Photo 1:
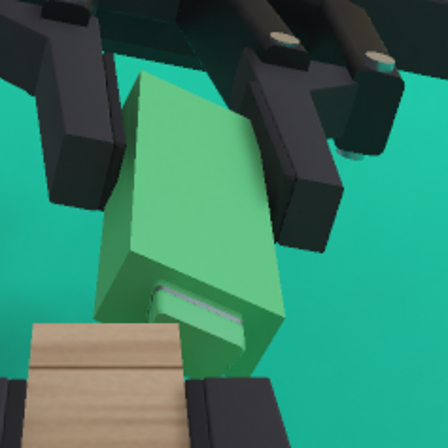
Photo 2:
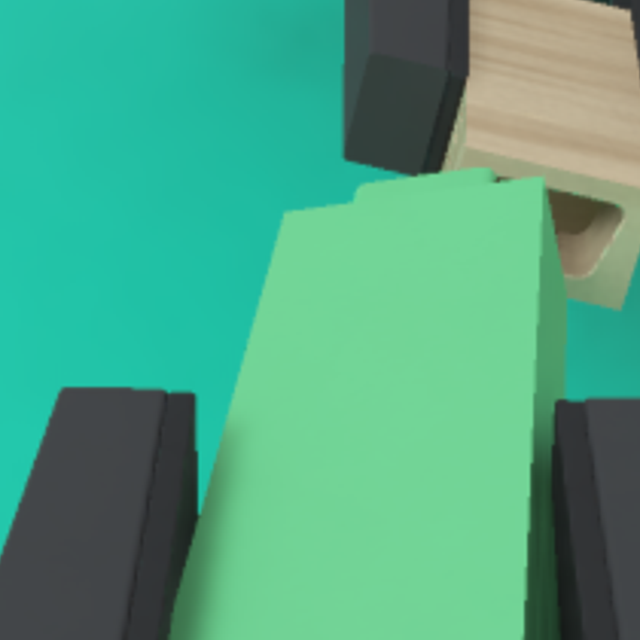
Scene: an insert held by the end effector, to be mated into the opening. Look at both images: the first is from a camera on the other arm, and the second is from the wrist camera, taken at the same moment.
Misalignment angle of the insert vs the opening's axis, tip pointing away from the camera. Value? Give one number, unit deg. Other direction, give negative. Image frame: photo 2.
+1

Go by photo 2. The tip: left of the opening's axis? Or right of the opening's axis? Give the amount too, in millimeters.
Left, 7.7 mm

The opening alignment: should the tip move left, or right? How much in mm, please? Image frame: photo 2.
Right, 7.7 mm

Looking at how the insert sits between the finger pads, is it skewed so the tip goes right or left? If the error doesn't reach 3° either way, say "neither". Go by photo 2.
Right

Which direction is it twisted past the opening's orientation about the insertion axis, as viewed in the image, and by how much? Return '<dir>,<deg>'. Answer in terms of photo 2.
counterclockwise,25

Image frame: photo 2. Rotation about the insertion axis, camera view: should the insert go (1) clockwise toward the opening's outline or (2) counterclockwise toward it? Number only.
1

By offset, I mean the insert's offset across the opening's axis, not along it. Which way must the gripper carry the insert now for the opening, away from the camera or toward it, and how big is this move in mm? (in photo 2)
Away from the camera, 2.5 mm.

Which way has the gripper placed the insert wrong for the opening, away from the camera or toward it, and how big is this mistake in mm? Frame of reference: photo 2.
Toward the camera, 2.5 mm.
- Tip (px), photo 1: (189, 351)
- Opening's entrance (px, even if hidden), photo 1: (105, 367)
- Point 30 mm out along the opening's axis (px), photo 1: (105, 227)
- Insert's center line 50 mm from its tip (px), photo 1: (184, 149)
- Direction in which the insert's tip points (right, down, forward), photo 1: [-0.04, 0.38, -0.92]
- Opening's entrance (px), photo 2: (543, 229)
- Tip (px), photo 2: (431, 210)
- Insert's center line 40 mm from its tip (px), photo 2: (381, 557)
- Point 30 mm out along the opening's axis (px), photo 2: (556, 476)
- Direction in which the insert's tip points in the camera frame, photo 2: [0.13, -0.36, 0.92]
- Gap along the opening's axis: 2.0 mm
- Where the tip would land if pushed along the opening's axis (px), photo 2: (432, 196)
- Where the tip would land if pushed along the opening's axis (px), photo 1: (190, 363)
